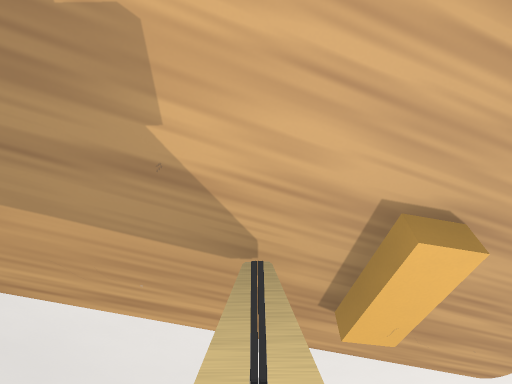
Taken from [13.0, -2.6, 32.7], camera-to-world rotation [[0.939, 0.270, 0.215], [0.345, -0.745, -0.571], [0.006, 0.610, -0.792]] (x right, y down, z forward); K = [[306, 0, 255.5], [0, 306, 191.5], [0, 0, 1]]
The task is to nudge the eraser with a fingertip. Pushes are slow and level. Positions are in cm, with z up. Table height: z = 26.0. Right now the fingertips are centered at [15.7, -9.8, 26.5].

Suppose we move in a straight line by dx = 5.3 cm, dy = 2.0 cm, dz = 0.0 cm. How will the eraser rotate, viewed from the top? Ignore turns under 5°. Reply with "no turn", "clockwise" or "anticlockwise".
clockwise
